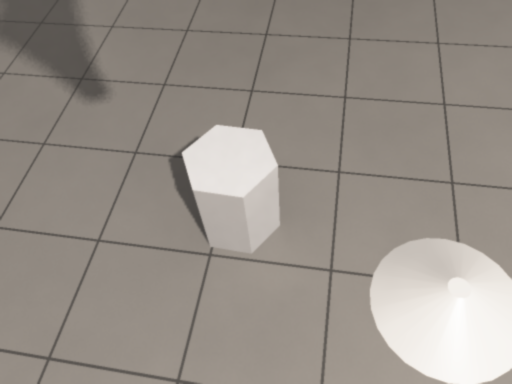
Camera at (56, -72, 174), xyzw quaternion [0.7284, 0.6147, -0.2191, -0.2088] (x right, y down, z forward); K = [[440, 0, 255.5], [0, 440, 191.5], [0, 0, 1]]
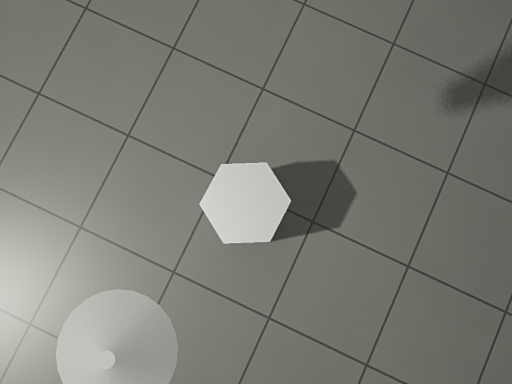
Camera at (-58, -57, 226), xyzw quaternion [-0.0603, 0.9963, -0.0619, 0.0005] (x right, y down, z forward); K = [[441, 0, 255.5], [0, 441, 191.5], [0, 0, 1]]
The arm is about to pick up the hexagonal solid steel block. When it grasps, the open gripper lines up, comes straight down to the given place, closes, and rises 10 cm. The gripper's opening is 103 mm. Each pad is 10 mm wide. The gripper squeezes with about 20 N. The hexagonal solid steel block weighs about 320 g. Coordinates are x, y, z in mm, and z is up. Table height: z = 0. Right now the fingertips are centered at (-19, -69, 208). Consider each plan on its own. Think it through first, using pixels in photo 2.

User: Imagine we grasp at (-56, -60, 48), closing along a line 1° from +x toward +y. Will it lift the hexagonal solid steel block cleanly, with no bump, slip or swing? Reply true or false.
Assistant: Open fingertips: (120, 223) and (375, 251)
Their height above the table: 48 mm
Way in: clear.
Between the pads: nothing. They close 4 mm short of it.
Answer: false

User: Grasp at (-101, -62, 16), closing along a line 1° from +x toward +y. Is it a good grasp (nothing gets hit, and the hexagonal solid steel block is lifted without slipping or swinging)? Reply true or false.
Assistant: Open fingertips: (235, 234) and (452, 257)
Their height above the table: 16 mm
Way in: a finger hits the hexagonal solid steel block at (227, 221).
Answer: false

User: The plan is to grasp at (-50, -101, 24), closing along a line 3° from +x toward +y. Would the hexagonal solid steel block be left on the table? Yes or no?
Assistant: Open fingertips: (135, 142) and (356, 156)
Their height above the table: 24 mm
Way in: clear.
Between the pads: nothing. They close 4 mm to the side of it.
Answer: Yes

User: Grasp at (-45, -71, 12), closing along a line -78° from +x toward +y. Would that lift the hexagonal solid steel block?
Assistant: Open fingertips: (220, 111) and (239, 322)
Their height above the table: 12 mm
Way in: clear.
The fingers overlap it by 32 mm from their tips.
Width at the pads: 32 mm
Once gripped, the pads press on it head-on.
Weight: about 320 g
Center of mass: (246, 207), 9 mm horizontally from the middle of where it's gripped
The pads can hold that.
Answer: Yes

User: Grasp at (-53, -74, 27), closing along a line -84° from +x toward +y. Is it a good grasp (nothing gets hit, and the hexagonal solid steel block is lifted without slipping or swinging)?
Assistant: Open fingertips: (244, 322) and (246, 95)
Their height above the table: 27 mm
Way in: clear.
The fingers overlap it by 17 mm from their tips.
Width at the pads: 33 mm
Once gripped, the pads press on it head-on.
Weight: about 320 g
Center of mass: (246, 207), 1 mm horizontally from the middle of where it's gripped
The pads can hold that.
Answer: Yes.

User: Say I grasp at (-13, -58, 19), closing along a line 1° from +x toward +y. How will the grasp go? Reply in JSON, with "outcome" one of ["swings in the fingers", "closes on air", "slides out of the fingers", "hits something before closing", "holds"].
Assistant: Open fingertips: (47, 219) and (266, 243)
Their height above the table: 19 mm
Way in: a finger hits the hexagonal solid steel block at (269, 241).
Answer: {"outcome": "hits something before closing"}
